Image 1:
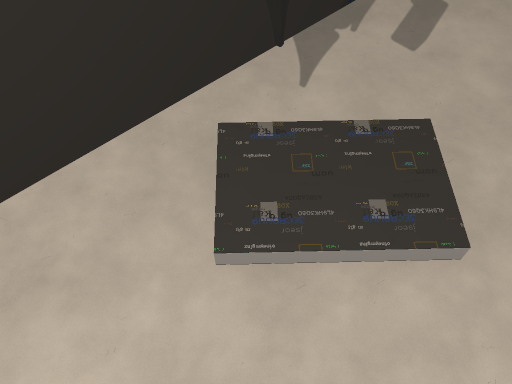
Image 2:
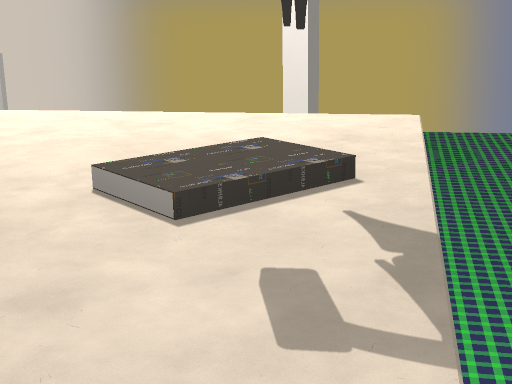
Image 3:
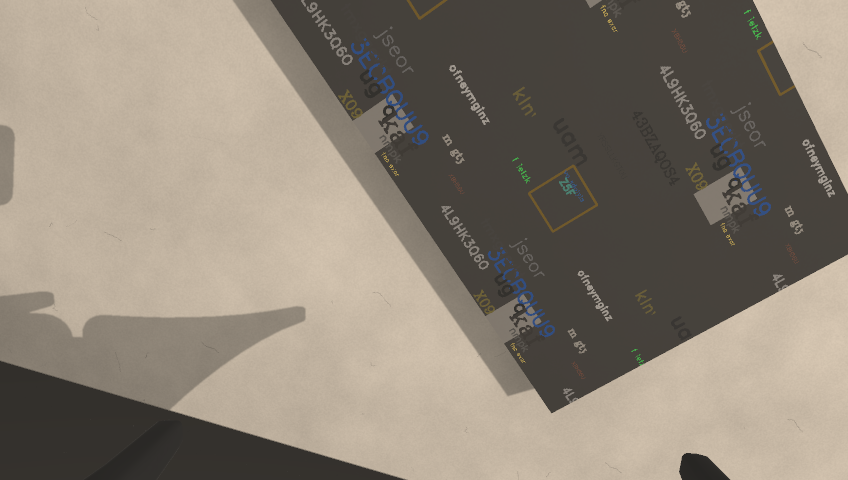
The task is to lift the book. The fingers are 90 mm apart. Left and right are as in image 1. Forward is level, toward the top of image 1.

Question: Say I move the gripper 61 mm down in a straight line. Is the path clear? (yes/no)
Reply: yes
